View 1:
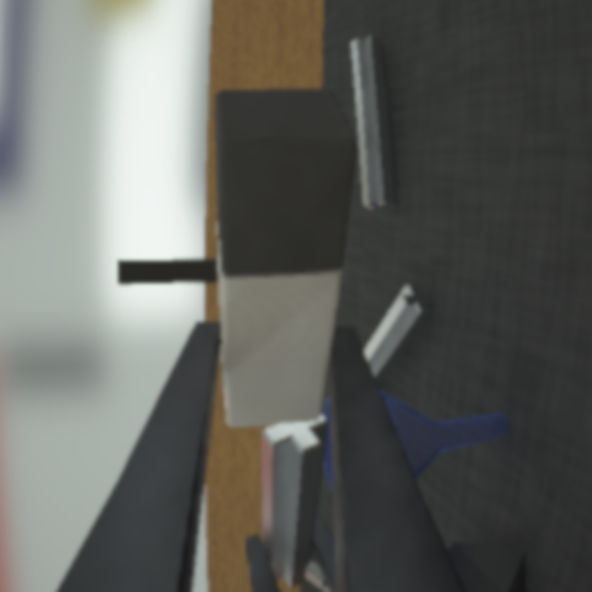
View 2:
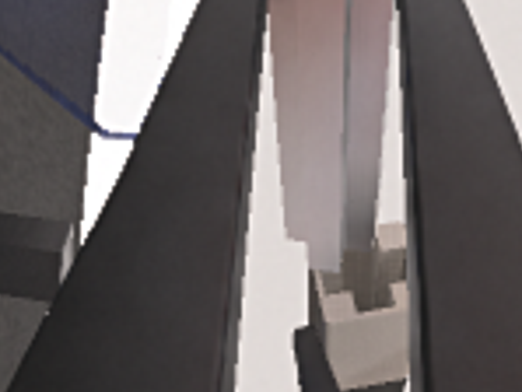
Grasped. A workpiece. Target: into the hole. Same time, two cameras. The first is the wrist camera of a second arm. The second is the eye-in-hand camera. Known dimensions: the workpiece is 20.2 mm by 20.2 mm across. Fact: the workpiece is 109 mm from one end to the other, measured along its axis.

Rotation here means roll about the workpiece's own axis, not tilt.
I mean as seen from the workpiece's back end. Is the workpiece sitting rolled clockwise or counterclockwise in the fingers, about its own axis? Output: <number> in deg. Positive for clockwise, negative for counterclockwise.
+9

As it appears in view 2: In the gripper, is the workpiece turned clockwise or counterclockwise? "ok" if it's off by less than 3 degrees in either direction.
clockwise

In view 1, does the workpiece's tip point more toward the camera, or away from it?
toward
